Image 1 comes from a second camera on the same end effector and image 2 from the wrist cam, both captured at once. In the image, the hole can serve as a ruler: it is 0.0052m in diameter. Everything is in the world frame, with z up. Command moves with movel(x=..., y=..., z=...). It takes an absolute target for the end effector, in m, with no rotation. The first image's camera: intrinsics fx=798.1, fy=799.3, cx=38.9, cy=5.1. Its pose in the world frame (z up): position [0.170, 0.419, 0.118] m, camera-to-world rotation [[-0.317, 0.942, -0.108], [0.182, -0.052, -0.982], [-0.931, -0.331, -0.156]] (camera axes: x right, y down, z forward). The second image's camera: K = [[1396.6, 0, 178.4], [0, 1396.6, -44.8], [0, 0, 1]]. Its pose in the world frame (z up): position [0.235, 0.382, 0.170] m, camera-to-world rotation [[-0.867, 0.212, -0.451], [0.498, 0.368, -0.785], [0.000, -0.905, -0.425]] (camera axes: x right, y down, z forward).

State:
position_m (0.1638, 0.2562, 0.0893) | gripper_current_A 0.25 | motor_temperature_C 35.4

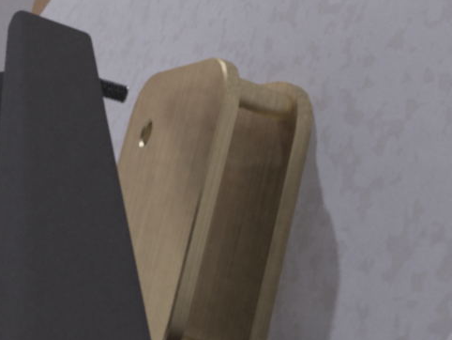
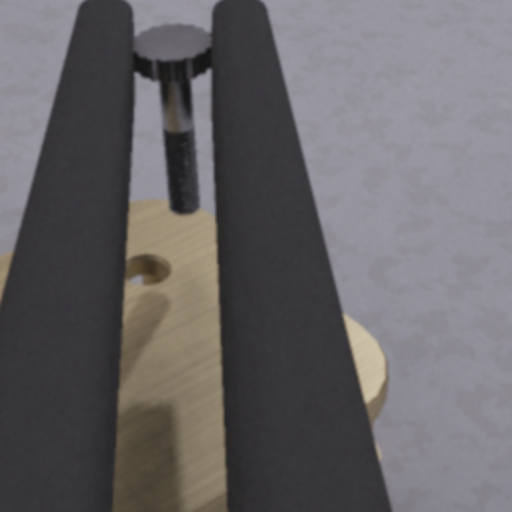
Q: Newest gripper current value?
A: 0.25 A
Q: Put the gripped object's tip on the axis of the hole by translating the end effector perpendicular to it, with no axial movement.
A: movel(x=0.1699, y=0.2574, z=0.0893)
